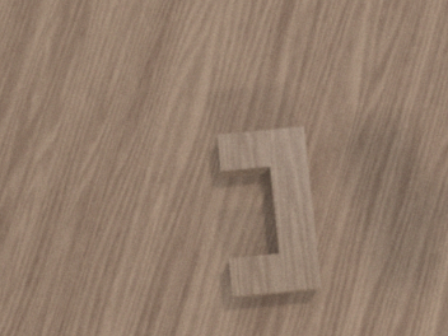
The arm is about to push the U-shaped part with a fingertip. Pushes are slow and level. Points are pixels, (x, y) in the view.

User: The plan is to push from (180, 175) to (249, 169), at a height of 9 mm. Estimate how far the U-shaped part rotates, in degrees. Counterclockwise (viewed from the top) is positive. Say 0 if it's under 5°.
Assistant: -21
